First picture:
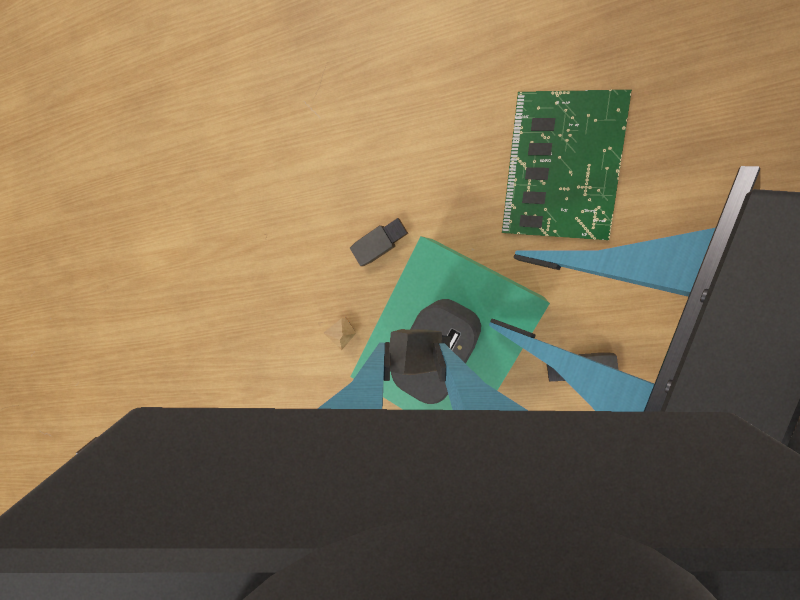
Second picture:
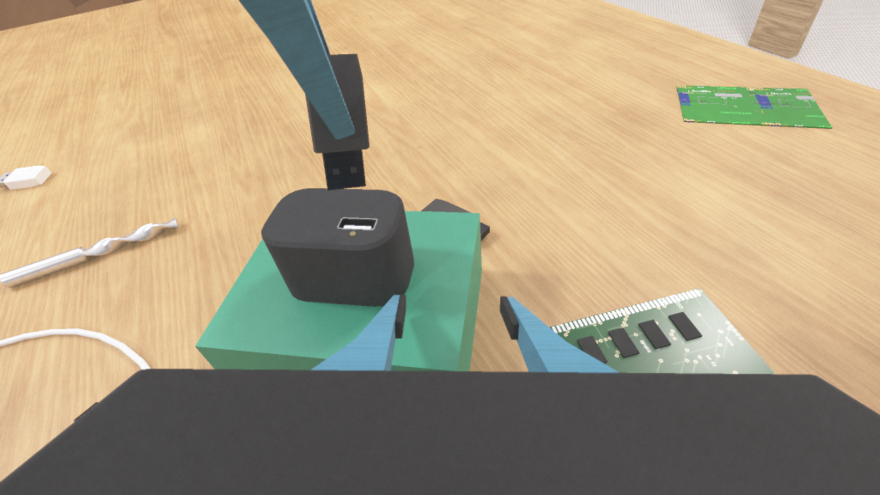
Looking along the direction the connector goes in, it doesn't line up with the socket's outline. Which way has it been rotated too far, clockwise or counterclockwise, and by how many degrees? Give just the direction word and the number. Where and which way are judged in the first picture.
counterclockwise 25.0
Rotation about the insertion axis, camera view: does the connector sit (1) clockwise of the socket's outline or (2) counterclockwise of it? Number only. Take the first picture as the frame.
2
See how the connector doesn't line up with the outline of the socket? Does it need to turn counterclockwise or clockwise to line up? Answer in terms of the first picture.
clockwise
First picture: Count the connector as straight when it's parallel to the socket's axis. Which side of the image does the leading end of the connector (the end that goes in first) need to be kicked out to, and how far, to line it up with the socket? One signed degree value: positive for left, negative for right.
18.3°
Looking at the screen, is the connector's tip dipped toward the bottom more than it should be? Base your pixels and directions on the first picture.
Yes
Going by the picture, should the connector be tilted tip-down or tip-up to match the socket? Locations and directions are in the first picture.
tip-up
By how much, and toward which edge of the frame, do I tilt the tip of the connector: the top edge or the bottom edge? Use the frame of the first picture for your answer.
9.0° toward the top edge
